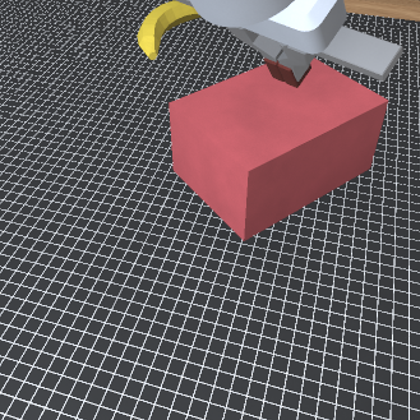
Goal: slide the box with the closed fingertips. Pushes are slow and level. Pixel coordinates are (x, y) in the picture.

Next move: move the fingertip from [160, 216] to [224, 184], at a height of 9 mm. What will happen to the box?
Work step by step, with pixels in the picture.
In the picture, it goes mostly right.
The center of mass is at [274, 137]. Projected to the push's height, it's at [272, 160].
The push's line passes through the center of mass.
Pushing right, through the center of mass, slides it with almost no turn.
Answer: It slides along with almost no turn.
